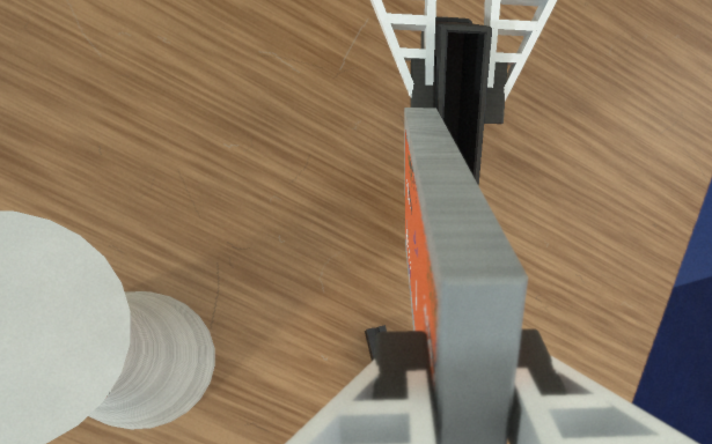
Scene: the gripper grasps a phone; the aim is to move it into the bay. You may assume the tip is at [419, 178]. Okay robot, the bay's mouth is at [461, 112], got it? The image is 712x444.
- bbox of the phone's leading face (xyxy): [406, 109, 434, 240]
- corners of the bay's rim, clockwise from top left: [448, 32], [485, 34], [473, 182], [440, 181]
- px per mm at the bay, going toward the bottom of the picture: 3.1
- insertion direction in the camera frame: [-0.09, -0.51, 0.85]
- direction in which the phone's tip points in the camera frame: [-0.09, -0.51, 0.85]
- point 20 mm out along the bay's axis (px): [469, 123]

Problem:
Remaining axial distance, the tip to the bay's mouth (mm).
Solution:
Unclear when looking along the axis: probably 0 to 17 mm. A look from the side would settle it.
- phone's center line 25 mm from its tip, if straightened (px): [424, 201]
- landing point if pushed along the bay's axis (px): [418, 172]

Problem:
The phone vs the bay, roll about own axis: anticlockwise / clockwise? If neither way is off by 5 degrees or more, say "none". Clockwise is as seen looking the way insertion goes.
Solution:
none

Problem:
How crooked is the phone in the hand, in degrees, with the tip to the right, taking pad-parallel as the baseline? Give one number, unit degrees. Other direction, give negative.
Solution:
0

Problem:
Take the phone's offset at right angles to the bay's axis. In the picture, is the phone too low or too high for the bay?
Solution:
It's too low in the picture.

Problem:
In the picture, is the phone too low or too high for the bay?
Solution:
It's too low in the picture.
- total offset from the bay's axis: 24.7 mm
